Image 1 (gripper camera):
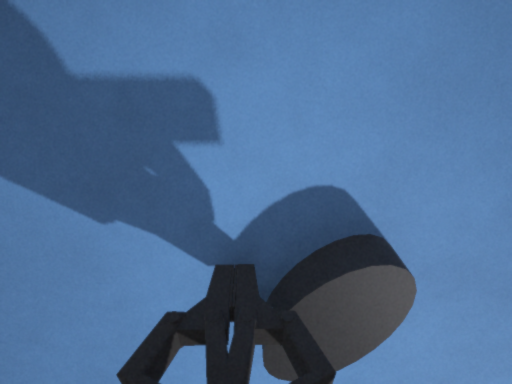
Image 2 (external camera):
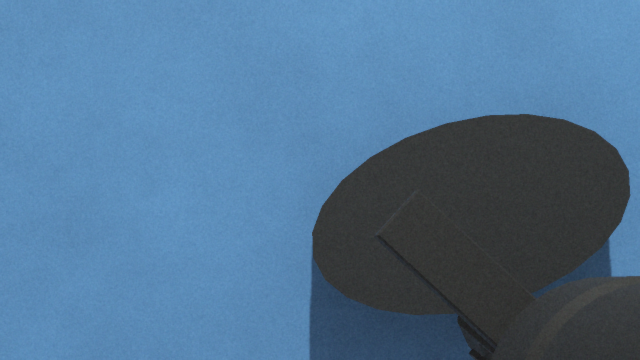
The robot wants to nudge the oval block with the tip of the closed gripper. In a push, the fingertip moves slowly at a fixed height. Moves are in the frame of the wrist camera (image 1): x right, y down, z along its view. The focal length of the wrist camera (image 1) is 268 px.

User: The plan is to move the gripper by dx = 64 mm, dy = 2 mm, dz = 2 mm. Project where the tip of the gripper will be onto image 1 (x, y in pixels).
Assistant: (367, 275)

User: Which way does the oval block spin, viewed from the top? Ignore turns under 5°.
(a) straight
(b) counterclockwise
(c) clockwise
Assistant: c

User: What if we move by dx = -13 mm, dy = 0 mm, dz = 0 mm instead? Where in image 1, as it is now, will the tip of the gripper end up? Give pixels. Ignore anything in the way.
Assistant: (208, 272)

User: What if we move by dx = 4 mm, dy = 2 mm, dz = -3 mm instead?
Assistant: (243, 278)

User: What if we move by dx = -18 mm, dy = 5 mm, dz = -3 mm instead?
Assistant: (196, 286)
